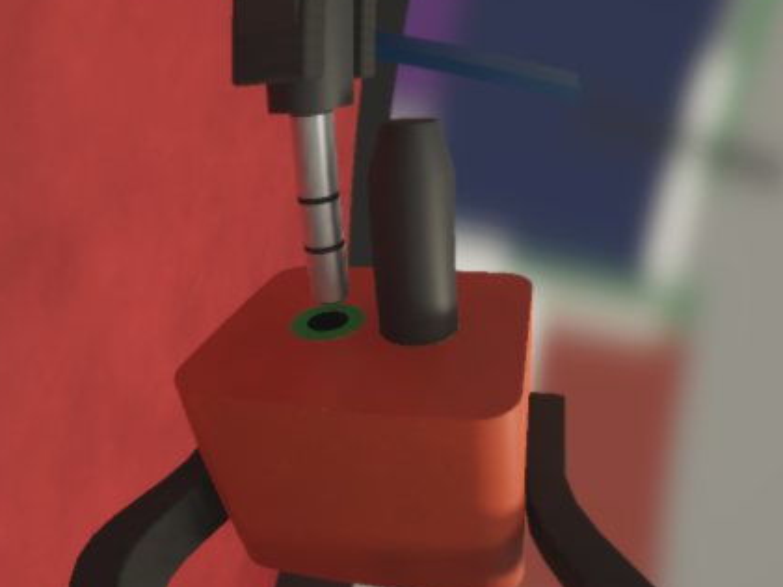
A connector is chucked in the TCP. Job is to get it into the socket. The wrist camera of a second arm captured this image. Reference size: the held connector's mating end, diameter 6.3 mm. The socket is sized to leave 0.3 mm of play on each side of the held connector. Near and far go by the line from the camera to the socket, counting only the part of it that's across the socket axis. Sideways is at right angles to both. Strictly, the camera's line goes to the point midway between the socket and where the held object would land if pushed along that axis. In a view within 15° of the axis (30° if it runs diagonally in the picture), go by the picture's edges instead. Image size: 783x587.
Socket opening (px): (327, 321)
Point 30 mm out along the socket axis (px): (307, 133)
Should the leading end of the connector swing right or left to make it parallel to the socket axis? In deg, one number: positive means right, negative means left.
-1
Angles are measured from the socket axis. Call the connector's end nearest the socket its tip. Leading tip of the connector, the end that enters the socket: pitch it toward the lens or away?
Toward the lens
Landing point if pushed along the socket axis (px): (335, 321)
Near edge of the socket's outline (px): (329, 331)
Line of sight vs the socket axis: 64°
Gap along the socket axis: 0.41 cm
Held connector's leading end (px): (332, 298)
